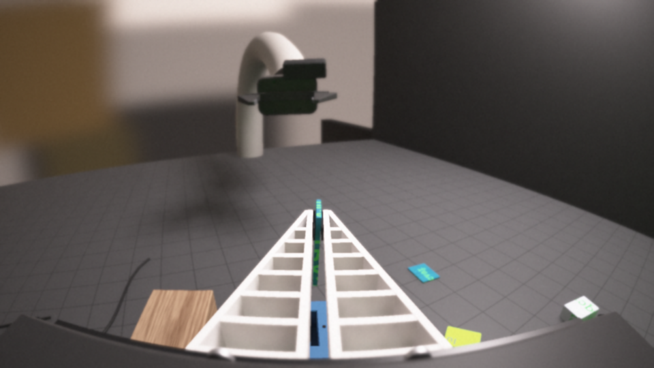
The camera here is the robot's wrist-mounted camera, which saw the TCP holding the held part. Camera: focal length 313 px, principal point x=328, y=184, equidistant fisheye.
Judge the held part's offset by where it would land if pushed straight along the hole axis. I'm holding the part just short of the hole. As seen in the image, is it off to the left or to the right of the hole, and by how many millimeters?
To the right, 1 mm
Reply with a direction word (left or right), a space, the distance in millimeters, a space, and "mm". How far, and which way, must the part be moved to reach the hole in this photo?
left 1 mm
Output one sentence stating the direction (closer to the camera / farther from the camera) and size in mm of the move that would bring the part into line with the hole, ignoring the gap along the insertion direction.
Move it 6 mm closer to the camera.
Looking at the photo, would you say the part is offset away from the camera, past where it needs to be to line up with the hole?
Yes
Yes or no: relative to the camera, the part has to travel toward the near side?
Yes
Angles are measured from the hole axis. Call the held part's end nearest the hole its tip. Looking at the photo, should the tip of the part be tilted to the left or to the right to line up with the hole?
To the right.
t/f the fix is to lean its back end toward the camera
true
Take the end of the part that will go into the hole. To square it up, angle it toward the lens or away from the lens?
Away from the lens
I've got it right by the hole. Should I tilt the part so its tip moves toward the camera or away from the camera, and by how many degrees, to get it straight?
Tip away from the camera, 4°
